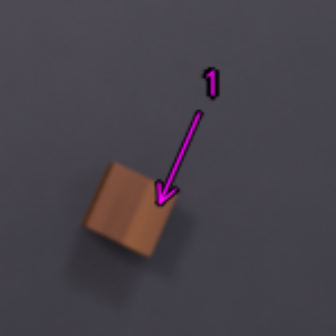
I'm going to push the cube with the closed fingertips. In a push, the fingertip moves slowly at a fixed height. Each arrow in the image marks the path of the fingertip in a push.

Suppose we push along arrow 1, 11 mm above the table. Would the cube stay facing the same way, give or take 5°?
No.
